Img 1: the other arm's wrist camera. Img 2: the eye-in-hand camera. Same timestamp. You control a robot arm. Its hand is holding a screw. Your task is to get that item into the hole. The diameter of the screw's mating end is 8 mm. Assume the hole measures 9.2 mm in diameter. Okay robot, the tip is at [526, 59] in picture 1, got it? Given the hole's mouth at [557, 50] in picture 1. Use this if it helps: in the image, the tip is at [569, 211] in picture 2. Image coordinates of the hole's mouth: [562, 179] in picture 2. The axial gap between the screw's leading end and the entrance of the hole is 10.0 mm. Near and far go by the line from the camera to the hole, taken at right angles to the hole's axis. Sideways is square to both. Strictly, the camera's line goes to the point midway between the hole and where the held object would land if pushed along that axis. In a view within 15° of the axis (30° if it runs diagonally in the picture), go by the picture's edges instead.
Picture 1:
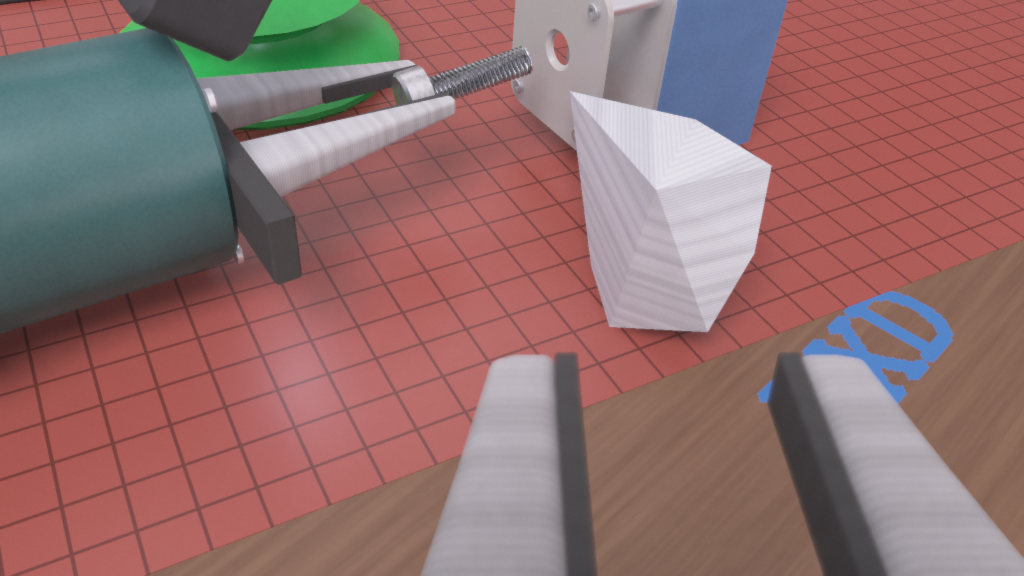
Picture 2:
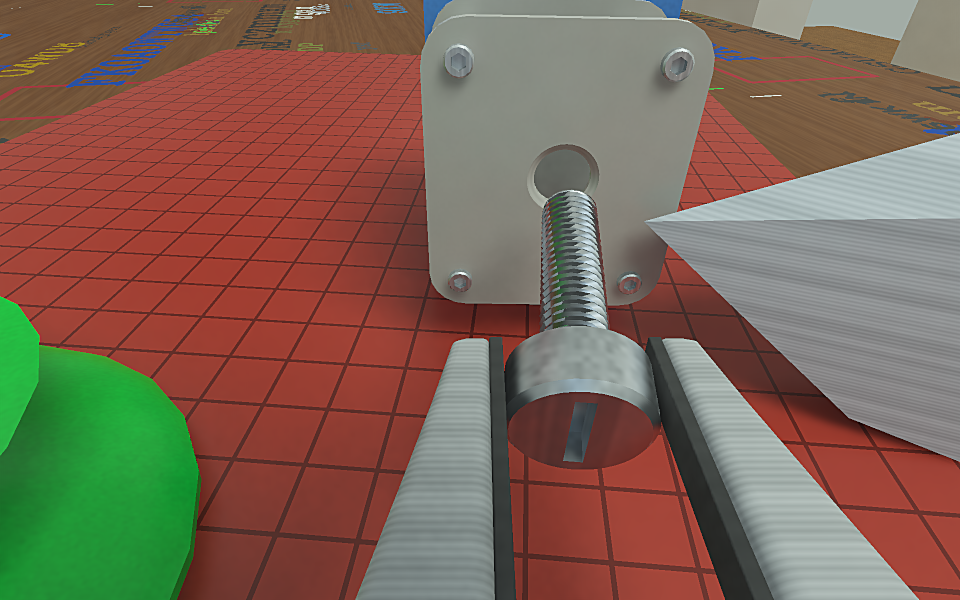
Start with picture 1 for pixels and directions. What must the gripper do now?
Tilt the screw's rear end 4° up in the image and 9° toward the camera, pivoting on its tip. Shift the screw 0.6 mm toward the camera. Then slide it straight in.
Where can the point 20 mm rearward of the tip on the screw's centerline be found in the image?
[460, 82]
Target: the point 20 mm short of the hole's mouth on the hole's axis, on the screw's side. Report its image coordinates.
[496, 65]
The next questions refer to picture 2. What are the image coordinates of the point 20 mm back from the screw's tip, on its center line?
[573, 309]
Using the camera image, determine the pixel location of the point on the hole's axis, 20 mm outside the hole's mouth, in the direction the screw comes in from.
[582, 241]
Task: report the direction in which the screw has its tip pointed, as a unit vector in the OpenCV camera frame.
[0.09, -0.70, 0.71]
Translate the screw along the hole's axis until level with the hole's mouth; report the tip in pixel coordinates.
[560, 183]
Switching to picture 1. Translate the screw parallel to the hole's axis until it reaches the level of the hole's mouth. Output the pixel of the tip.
[556, 52]
